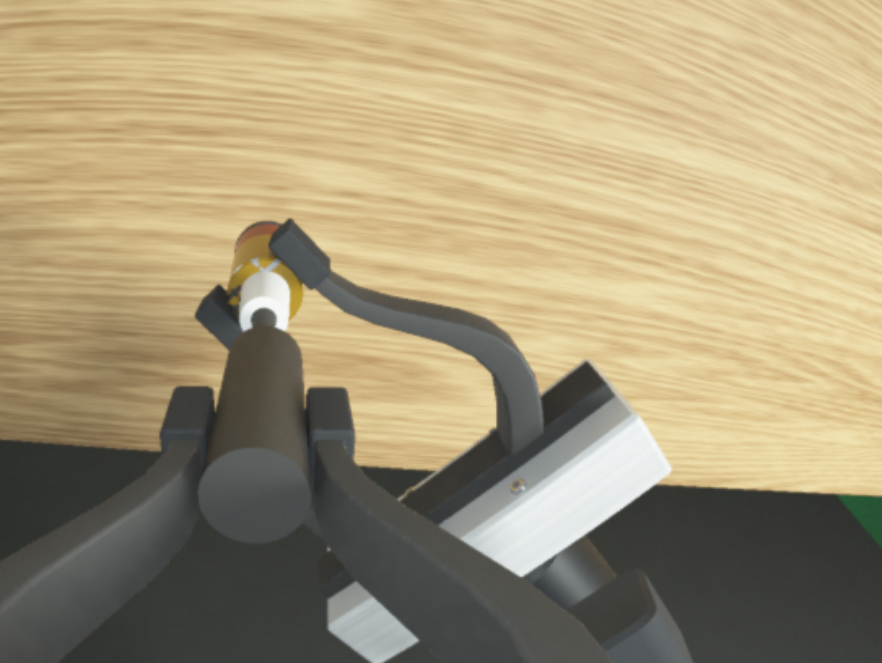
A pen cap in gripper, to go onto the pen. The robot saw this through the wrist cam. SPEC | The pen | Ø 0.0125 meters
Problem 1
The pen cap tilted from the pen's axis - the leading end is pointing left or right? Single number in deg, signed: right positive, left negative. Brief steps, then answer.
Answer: Leading end at [264, 360]
50 mm back along its center line: [255, 481]
If it were straight, that would be at [260, 508]
The difference has a component of 5.7 px left
At about 6.74 px/mm, that's 5.7 / 6.74 = 0.8 mm
Its tail end leans asin(0.8 / 50) = 1° that way, so its leading end points right
=> 1

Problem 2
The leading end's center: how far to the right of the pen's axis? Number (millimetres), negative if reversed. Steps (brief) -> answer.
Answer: Leading end at [264, 360], pen at [263, 339]
Gap along the axis ≈ 4.3 mm
Pushed straight on, it lands at [265, 351]
Its miss has a component of 2.6 px right
Scale that way ≈ 4.59 px/mm
Offset = 2.6 / 4.59 = 0.6 mm
=> 0.6

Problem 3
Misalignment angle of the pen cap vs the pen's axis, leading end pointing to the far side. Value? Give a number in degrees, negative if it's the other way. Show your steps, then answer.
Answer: Leading end at [264, 360]
50 mm back along its center line: [255, 481]
If it were straight, that would be at [260, 508]
The difference has a component of 26.0 px to the near side
At about 5.33 px/mm, that's 26.0 / 5.33 = 4.9 mm
Its tail end leans asin(4.9 / 50) = 6° that way, so its leading end points to the far side
=> 6

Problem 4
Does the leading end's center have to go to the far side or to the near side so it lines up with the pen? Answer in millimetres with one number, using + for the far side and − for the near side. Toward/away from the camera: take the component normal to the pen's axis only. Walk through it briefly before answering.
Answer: Leading end at [264, 360], pen at [263, 339]
Gap along the axis ≈ 4.3 mm
Pushed straight on, it lands at [265, 351]
Its miss has a component of 12.6 px to the far side
Scale that way ≈ 4.15 px/mm
Offset = 12.6 / 4.15 = 3.0 mm
=> -3.0

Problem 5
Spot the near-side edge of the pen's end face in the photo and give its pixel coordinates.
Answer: [263, 331]

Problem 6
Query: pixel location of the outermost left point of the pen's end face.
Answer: [254, 338]

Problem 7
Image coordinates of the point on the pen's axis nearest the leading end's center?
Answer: [262, 347]

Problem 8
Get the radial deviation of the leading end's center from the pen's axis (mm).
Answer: 3.1 mm
